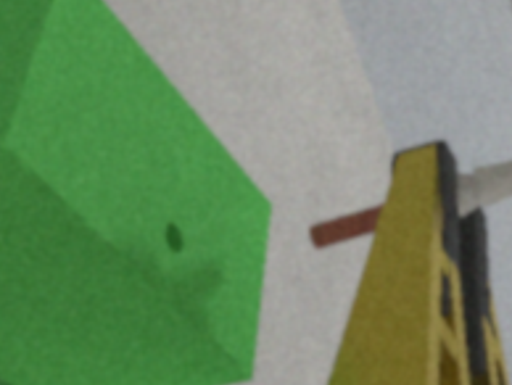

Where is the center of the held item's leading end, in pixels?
[313, 237]
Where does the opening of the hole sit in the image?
[174, 238]
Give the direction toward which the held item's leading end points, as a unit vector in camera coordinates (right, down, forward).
[-0.95, 0.29, 0.11]
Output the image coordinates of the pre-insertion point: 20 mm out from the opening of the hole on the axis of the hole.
[308, 202]
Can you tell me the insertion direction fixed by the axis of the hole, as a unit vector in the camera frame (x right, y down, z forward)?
[-0.93, 0.25, 0.26]
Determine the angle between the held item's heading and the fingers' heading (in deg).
97°
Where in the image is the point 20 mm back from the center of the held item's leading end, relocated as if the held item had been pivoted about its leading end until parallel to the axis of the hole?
[438, 205]
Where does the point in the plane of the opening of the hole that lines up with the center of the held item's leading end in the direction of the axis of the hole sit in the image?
[245, 255]
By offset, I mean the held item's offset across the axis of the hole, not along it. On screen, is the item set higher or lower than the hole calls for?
lower
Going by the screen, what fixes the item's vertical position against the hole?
Bring it higher
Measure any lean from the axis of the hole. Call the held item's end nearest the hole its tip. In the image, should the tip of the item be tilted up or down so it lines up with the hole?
up
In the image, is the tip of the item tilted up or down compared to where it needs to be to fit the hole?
down
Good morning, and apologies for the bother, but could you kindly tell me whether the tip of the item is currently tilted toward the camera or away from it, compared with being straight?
Toward
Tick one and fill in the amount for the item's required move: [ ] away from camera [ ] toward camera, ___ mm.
Toward camera, 18.9 mm
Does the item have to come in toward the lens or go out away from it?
in
